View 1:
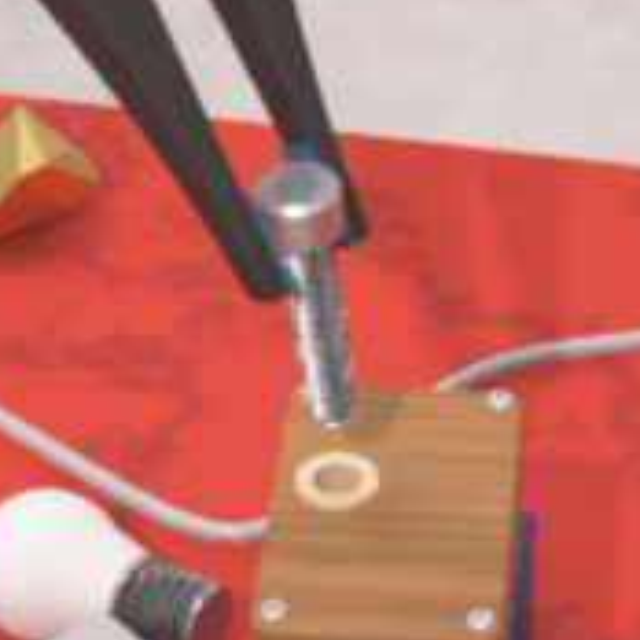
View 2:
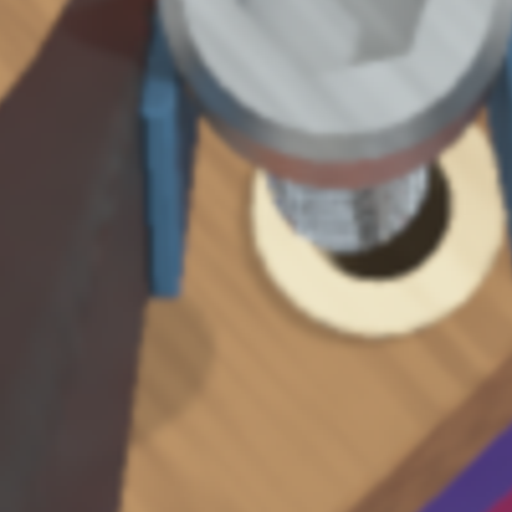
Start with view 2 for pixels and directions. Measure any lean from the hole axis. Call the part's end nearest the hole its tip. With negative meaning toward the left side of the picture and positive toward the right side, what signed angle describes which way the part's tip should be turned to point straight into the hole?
+7°
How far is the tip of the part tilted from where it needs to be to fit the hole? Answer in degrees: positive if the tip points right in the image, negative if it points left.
-7°
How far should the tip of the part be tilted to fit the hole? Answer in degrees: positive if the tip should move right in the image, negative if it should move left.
+7°
